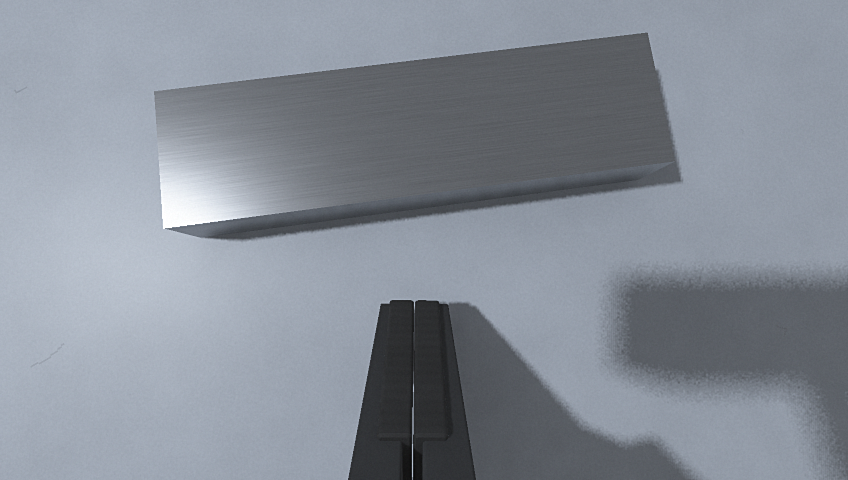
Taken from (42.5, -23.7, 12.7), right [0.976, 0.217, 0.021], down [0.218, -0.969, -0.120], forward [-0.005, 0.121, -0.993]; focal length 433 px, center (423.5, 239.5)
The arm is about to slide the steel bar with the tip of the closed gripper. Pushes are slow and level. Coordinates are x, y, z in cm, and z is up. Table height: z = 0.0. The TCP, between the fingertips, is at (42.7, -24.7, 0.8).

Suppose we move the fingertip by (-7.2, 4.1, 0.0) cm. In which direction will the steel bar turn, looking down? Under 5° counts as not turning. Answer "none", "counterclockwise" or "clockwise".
clockwise
